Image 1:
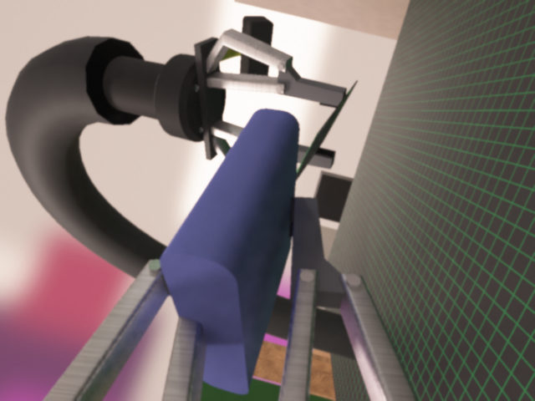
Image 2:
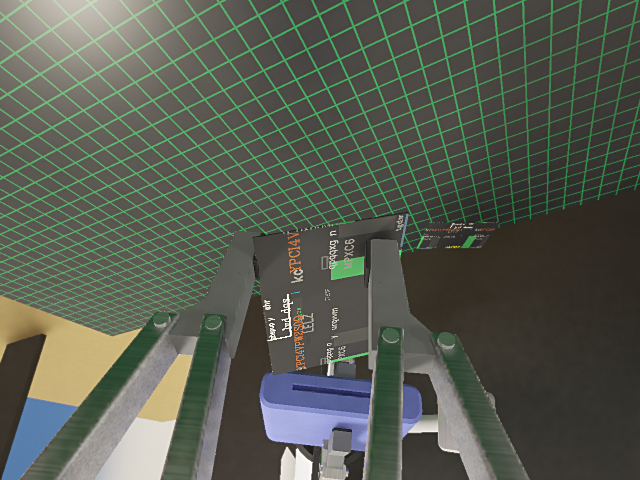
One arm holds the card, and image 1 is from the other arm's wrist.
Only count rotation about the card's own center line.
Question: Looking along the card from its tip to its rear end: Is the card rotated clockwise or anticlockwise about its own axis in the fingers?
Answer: clockwise

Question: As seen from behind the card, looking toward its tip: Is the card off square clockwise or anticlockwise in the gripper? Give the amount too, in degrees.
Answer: 19.1° anticlockwise

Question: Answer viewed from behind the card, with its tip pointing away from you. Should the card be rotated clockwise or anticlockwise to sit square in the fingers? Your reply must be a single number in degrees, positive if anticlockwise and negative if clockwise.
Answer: -19.1

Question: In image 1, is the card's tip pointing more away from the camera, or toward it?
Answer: toward
